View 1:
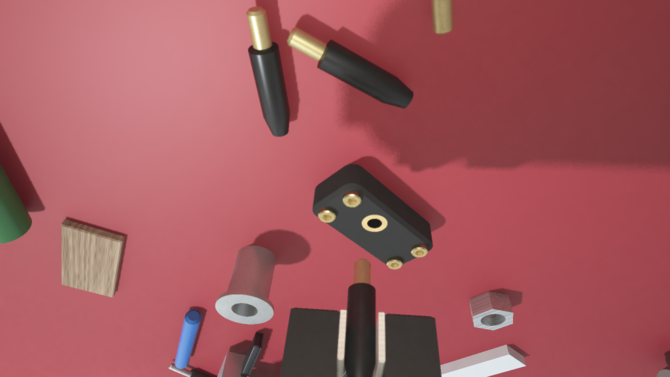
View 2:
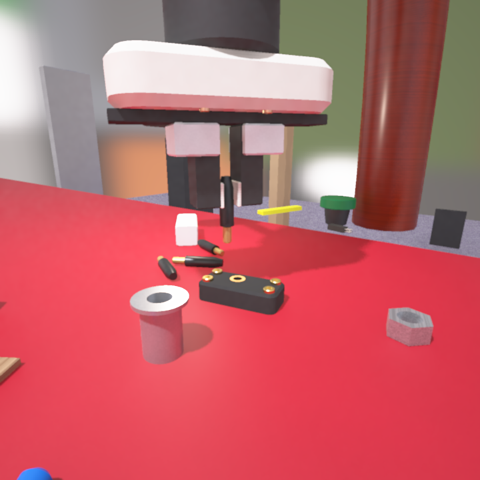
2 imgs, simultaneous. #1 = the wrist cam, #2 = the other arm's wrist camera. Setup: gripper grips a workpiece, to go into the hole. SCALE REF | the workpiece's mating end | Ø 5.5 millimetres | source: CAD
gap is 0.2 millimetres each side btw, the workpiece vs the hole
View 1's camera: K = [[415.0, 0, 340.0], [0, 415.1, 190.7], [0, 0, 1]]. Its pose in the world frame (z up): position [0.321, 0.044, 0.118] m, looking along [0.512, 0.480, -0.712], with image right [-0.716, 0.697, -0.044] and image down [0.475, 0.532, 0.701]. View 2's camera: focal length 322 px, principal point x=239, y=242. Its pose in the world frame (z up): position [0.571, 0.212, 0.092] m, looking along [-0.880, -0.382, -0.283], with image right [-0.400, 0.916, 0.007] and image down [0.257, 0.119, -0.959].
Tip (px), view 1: x=362, y=262
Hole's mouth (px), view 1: x=374, y=223
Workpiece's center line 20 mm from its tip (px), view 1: x=361, y=316
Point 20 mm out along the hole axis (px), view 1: x=375, y=266
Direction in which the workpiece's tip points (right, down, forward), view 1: [0.06, -0.70, 0.71]
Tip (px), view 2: x=227, y=242
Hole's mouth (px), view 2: x=237, y=278
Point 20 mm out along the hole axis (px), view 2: x=237, y=248
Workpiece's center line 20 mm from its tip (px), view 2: x=226, y=210
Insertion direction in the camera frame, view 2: [-0.01, 0.96, 0.28]
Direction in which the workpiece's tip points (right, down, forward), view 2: [0.01, 0.96, 0.29]
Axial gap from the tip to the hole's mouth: 22.6 mm
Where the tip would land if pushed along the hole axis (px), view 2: x=227, y=276
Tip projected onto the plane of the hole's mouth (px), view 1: x=363, y=212

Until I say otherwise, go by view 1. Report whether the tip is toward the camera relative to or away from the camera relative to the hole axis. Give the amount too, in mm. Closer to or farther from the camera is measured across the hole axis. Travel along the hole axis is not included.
Toward, 6.2 mm

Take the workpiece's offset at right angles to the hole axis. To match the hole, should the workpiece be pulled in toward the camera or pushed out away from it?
Pushed out
